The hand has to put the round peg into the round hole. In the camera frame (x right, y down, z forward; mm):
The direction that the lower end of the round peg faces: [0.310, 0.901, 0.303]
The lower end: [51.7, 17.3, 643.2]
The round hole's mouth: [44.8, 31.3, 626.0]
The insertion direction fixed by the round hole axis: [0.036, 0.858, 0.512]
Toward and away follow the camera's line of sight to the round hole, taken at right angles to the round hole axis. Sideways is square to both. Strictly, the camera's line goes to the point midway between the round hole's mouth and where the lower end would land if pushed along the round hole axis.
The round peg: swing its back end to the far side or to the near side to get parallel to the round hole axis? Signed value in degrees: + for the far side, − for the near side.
-11.0

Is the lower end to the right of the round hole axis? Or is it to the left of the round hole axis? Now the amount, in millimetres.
5.6 mm right

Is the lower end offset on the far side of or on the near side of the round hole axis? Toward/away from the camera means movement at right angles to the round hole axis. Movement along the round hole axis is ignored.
Far side

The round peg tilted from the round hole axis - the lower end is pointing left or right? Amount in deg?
16.8 degrees right
